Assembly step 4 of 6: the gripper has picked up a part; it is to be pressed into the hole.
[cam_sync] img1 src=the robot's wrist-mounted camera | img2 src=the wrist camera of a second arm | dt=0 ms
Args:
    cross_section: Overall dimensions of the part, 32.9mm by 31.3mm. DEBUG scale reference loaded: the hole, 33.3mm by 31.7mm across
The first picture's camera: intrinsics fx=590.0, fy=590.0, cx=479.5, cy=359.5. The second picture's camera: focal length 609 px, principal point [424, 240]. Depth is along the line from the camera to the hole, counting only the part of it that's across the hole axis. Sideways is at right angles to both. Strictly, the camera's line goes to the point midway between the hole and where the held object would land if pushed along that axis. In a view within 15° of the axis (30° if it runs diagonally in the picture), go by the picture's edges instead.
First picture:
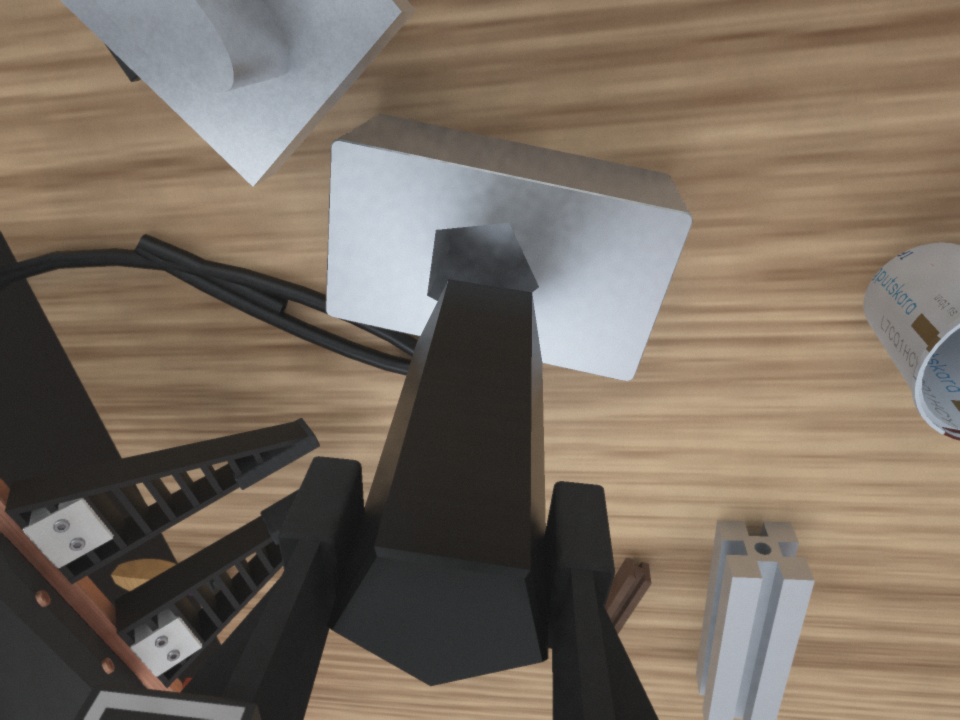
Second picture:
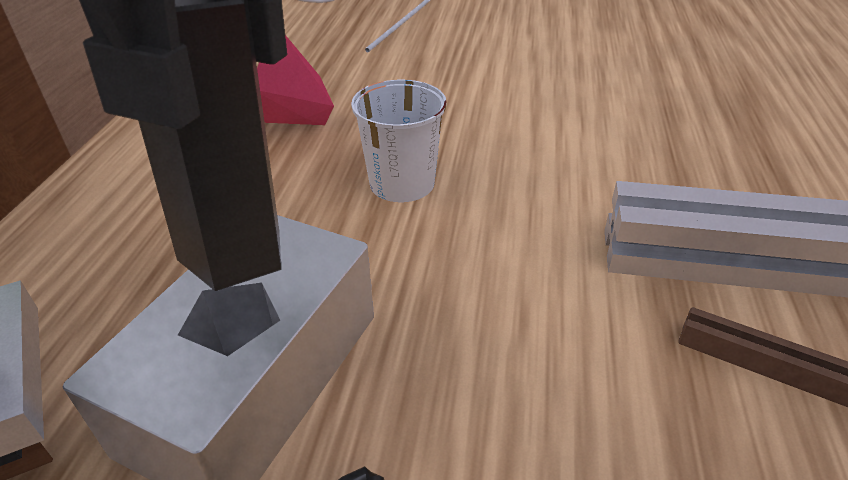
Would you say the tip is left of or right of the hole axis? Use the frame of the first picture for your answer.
right
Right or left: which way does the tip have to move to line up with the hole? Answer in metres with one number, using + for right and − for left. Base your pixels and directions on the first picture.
-0.006
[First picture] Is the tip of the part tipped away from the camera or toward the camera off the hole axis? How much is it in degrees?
toward, 1°
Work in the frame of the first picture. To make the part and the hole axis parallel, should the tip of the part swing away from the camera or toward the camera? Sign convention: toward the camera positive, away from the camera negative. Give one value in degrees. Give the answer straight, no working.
-1
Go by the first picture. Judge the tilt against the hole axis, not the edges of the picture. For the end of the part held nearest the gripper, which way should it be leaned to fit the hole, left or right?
left
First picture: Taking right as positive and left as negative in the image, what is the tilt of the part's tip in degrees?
-4°
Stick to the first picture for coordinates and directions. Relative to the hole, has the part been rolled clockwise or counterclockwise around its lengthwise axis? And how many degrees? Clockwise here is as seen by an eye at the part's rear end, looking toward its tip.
clockwise, 16°
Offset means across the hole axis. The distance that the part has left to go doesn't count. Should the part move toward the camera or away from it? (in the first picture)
toward
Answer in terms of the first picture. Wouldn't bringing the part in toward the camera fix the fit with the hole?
Yes
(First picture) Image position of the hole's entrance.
[479, 274]
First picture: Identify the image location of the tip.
[482, 333]
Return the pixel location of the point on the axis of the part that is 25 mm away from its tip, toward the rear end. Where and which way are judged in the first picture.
[474, 391]
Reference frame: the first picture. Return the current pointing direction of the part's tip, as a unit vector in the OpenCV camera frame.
[0.08, -0.55, 0.83]
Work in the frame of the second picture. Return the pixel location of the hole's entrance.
[230, 315]
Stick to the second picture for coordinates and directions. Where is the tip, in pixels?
[235, 255]
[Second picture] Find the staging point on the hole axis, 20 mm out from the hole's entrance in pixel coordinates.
[216, 273]
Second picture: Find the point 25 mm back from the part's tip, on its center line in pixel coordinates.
[222, 189]
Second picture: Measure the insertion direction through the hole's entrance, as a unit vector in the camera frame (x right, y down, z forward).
[0.01, 0.76, 0.65]
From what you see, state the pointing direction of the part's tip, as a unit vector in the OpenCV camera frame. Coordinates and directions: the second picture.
[-0.04, 0.79, 0.62]
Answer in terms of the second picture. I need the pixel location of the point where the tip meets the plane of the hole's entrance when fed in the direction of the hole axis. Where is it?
[250, 309]
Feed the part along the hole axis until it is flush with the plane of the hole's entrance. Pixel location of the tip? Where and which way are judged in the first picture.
[494, 292]
